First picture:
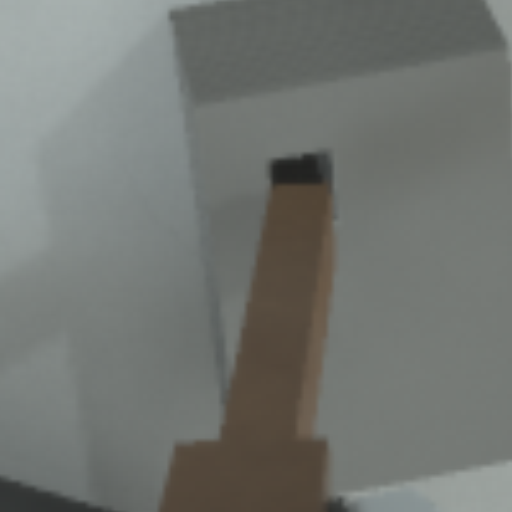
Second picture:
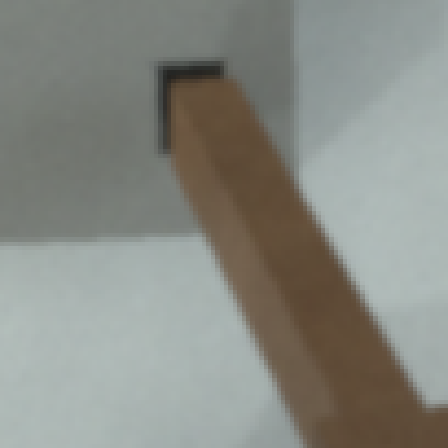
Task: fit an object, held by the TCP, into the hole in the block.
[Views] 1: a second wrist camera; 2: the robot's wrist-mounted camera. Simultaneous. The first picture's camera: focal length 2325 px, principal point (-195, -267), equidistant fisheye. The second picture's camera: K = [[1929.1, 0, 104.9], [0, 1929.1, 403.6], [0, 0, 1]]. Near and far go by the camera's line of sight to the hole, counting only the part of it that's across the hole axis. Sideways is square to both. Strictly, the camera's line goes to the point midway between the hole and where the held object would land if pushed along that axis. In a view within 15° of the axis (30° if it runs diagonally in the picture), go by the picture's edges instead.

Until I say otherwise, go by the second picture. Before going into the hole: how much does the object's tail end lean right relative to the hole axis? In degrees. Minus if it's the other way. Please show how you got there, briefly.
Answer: Tip at (202, 121)
30 mm back along its center line: (297, 301)
If it were straight, that would be at (205, 219)
The difference has a component of 94.9 px right
At about 14.24 px/mm, that's 94.9 / 14.24 = 6.7 mm
Its tail end leans asin(6.7 / 30) = 13° that way, so its tip points left
Answer: 13
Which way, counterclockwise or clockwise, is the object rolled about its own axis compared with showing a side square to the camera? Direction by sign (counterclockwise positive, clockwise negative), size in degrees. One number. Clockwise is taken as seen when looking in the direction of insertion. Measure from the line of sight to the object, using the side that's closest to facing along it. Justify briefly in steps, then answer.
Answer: Across its tip, its midline runs from (170, 124) to (234, 118)
Square to the camera, that would run from (173, 137) to (231, 106)
So it's rolled about 26° clockwise
Answer: -26
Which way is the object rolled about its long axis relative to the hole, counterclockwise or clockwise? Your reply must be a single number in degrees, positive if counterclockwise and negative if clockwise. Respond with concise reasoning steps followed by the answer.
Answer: Across its tip, its midline runs from (170, 124) to (234, 118)
Matched to the hole, that would run from (170, 125) to (234, 117)
So it's rolled about 2° clockwise
Answer: -2
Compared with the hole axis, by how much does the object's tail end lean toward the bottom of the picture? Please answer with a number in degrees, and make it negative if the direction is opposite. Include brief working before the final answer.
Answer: Tip at (202, 121)
30 mm back along its center line: (297, 301)
If it were straight, that would be at (205, 219)
The difference has a component of 86.9 px toward the bottom of the picture
At about 13.63 px/mm, that's 86.9 / 13.63 = 6.4 mm
Its tail end leans asin(6.4 / 30) = 12° that way, so its tip points toward the top of the picture
Answer: 12
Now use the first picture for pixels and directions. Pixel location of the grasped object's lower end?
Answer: (303, 223)
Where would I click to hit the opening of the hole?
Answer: (303, 192)
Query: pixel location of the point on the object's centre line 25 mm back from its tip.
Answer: (284, 341)
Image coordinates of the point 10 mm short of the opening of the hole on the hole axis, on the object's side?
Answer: (322, 254)
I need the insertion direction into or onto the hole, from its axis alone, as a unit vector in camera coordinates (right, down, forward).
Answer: [0.01, -0.37, 0.93]
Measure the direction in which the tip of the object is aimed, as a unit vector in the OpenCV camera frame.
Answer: [0.26, -0.19, 0.95]
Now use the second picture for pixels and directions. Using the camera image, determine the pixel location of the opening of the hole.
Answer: (192, 108)
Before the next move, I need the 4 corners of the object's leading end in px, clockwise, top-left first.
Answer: (171, 82), (235, 77), (232, 159), (170, 165)
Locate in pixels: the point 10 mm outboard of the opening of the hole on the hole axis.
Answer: (192, 136)
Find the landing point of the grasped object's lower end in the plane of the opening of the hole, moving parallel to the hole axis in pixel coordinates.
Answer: (202, 109)
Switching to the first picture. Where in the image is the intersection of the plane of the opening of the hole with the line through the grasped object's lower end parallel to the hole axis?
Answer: (294, 194)
